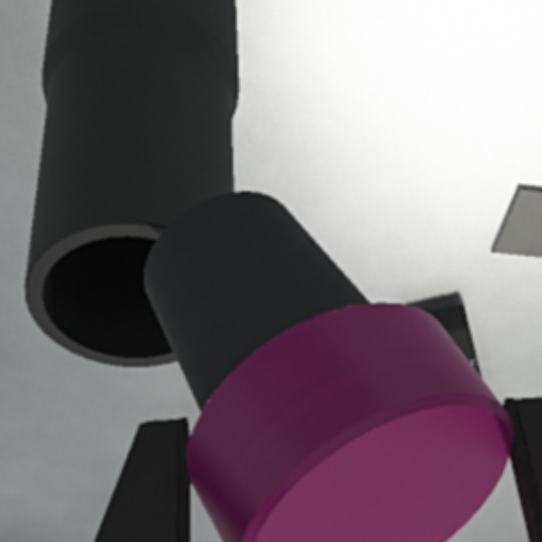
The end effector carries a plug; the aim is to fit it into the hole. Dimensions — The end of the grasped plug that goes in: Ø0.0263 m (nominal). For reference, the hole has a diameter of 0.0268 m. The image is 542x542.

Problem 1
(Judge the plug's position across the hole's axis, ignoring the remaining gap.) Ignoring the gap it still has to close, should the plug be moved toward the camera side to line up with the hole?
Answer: No
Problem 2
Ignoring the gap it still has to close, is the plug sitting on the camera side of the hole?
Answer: Yes
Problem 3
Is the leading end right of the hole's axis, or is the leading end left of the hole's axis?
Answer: Right
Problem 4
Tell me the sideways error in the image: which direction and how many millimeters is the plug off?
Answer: Right, 12.6 mm
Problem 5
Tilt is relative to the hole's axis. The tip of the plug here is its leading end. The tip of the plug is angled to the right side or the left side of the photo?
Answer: It is angled to the left side.
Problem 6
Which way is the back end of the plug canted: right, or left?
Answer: It's canted right.
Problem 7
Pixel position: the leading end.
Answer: (220, 257)
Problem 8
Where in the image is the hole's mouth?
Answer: (132, 300)
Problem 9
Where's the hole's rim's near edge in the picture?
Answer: (130, 235)
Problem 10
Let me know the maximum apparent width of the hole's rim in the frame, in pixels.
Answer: 178
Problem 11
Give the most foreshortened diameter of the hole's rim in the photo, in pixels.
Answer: 122
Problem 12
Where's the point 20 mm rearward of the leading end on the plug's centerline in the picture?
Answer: (284, 355)
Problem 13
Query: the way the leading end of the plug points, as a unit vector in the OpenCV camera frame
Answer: [-0.46, -0.70, 0.55]
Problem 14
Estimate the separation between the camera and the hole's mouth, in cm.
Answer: 18.7 cm
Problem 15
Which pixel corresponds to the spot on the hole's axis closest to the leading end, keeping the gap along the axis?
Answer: (130, 337)
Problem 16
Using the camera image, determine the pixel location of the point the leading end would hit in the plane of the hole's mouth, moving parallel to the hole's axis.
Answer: (220, 220)
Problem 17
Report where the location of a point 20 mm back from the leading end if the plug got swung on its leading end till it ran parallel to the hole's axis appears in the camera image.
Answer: (222, 366)
